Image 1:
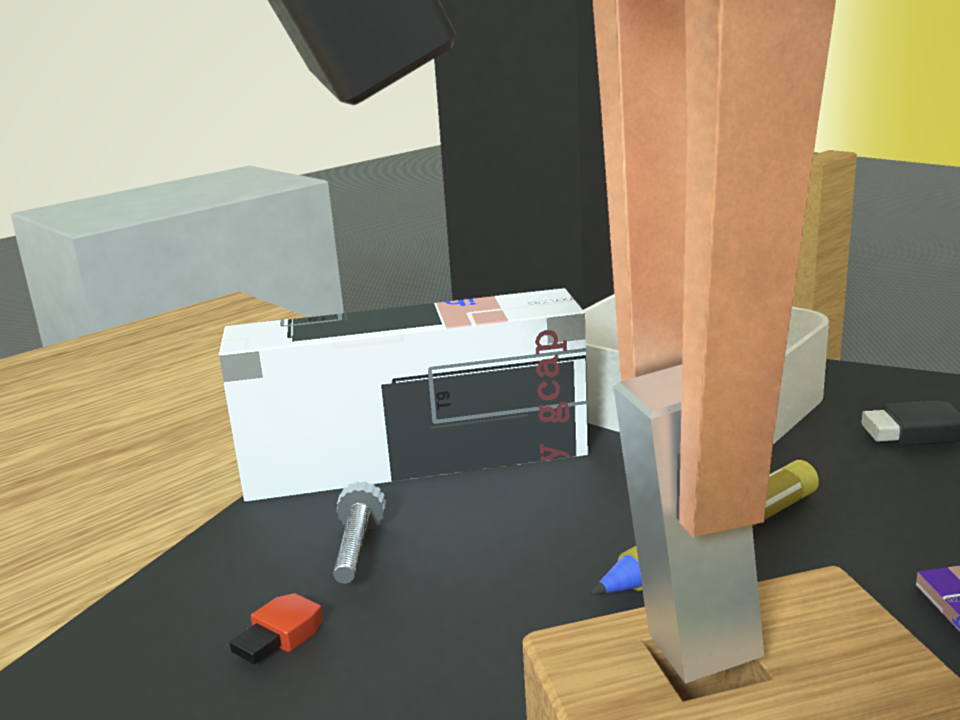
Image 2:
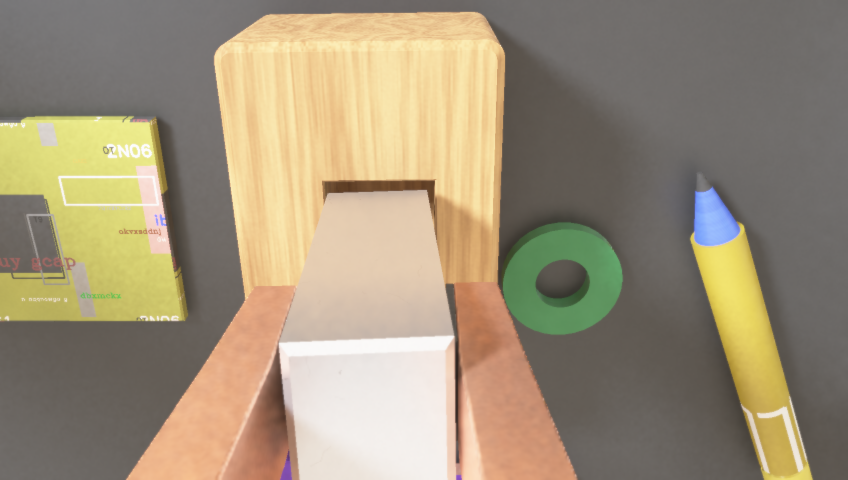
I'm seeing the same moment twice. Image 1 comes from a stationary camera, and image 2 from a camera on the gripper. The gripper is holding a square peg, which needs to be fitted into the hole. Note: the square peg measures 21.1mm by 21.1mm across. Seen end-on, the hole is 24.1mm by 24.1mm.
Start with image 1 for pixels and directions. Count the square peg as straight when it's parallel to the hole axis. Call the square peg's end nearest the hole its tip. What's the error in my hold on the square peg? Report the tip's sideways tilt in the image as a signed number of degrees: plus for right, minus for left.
6.8°
